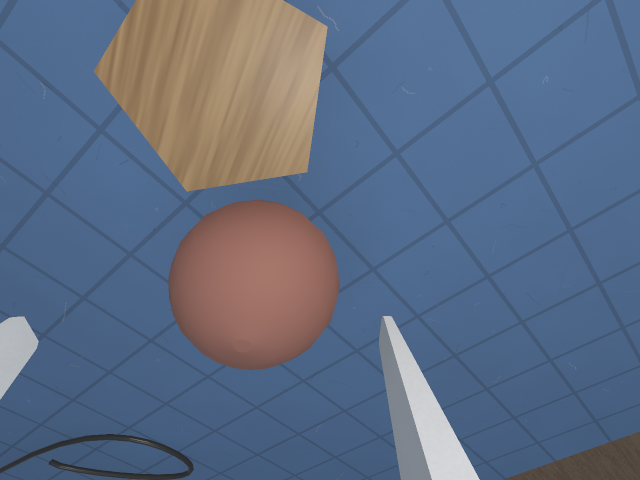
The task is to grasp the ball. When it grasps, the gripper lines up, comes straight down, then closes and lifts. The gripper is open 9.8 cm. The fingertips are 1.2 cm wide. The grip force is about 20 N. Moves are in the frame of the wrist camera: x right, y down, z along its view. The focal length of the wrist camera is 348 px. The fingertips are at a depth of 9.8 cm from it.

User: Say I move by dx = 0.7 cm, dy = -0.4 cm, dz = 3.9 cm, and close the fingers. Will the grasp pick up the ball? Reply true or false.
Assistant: true

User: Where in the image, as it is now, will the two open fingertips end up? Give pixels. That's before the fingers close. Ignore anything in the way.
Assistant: (132, 292) and (381, 292)

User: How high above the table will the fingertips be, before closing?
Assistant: 3.6 cm
